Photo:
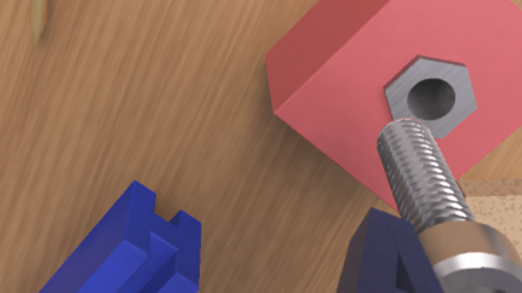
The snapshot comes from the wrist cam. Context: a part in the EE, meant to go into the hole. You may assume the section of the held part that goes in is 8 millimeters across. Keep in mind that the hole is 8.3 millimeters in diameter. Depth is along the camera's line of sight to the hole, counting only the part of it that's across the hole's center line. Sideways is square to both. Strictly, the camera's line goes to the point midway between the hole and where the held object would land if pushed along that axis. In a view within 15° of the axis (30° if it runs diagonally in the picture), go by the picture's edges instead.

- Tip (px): (404, 141)
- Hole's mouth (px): (431, 99)
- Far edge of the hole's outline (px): (441, 117)
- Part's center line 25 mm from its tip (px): (462, 279)
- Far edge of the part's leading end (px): (415, 162)
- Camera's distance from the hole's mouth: 12.0 cm
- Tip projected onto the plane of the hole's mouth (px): (370, 71)

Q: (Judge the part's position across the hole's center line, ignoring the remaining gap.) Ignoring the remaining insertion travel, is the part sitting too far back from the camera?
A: No.

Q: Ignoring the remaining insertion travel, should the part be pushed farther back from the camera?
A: Yes.

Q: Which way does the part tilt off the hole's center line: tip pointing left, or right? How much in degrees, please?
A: Right, 1°

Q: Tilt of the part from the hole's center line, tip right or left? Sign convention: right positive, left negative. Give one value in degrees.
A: 1

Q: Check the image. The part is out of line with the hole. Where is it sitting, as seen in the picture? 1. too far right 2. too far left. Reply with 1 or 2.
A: 2

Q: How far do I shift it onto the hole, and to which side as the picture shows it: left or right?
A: 6.8 mm to the right

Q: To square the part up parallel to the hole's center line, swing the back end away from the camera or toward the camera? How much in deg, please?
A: Away, 2°

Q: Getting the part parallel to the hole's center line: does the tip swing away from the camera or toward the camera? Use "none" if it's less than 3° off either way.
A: none
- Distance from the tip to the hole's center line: 12.0 mm
